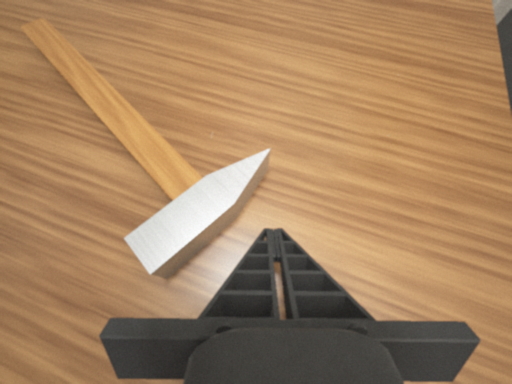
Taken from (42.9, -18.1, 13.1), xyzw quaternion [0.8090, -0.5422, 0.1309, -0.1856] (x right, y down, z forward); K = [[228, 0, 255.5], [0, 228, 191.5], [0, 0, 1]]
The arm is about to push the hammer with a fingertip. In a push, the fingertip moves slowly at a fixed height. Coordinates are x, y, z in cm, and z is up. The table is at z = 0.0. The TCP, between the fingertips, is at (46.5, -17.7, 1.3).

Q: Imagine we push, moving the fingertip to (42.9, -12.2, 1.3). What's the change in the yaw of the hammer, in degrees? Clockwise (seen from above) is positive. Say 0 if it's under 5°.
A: 14
